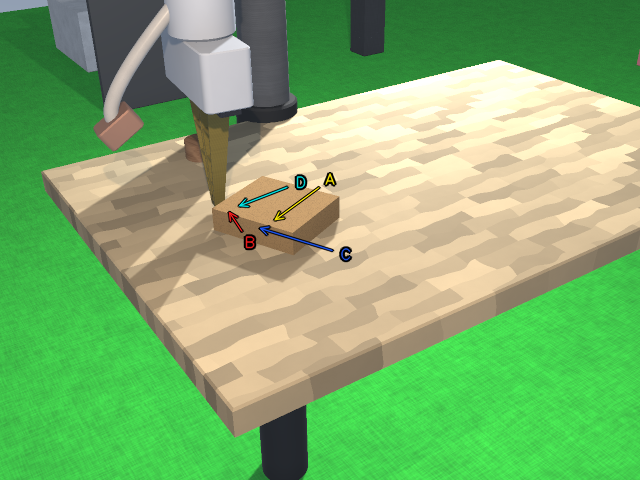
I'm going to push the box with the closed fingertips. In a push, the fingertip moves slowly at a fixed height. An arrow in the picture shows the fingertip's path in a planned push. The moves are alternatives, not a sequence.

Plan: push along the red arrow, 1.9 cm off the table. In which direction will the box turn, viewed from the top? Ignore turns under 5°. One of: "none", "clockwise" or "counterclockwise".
clockwise

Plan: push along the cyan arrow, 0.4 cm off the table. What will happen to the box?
It slides, and turns counterclockwise by about 35° (seen from above).
